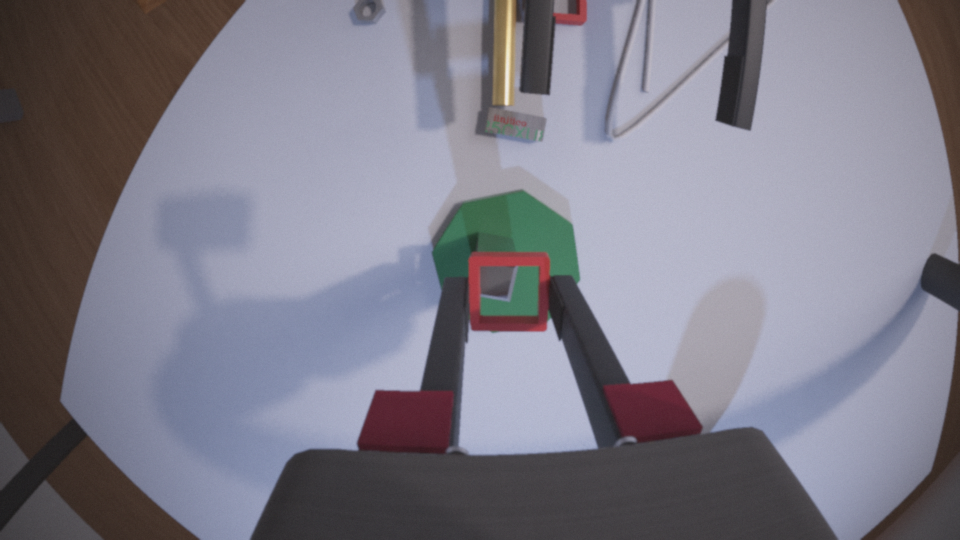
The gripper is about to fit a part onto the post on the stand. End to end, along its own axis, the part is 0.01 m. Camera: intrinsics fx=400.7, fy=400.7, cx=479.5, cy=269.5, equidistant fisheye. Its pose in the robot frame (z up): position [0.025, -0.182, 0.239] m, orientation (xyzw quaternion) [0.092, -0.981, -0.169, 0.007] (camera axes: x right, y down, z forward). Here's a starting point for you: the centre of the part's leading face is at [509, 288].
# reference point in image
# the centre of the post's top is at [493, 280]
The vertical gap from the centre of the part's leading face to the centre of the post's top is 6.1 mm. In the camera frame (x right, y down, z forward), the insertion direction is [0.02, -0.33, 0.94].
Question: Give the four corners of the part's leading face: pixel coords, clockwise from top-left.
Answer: [470, 251], [548, 251], [545, 323], [472, 322]
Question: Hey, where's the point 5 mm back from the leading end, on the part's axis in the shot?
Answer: [509, 292]
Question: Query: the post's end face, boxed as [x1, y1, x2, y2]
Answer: [474, 261, 514, 298]
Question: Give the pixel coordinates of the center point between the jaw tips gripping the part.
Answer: [509, 292]
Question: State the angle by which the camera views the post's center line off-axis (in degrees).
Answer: 21°
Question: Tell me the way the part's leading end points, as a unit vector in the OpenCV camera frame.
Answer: [0.07, -0.27, 0.96]
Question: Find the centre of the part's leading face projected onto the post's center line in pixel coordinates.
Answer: [494, 285]
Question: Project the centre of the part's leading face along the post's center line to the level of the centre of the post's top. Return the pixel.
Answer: [508, 283]
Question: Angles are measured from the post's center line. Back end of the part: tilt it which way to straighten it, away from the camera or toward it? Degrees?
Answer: Away from the camera, 4°
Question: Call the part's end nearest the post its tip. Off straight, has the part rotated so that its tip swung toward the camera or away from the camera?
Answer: Away from the camera
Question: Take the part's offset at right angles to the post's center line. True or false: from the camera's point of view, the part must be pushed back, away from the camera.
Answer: False
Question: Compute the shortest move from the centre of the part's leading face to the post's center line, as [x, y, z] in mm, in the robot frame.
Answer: [7.2, -0.3, 0.0]
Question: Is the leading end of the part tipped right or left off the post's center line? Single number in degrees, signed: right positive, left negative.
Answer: 3
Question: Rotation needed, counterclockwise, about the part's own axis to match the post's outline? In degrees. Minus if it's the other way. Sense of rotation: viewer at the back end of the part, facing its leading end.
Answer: -12
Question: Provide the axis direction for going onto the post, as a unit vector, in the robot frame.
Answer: [0.00, 0.00, -1.00]
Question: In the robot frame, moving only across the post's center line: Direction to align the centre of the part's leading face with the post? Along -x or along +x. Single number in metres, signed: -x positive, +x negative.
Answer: -0.0072
